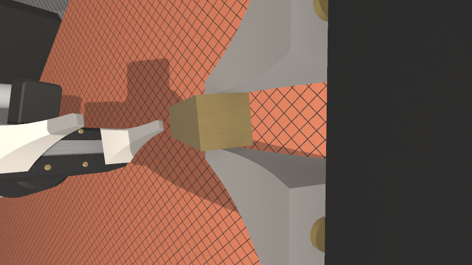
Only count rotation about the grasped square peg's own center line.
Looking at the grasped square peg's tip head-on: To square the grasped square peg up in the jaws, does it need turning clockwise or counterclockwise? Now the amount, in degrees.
counterclockwise, 5.0°

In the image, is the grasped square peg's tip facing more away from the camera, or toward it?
away
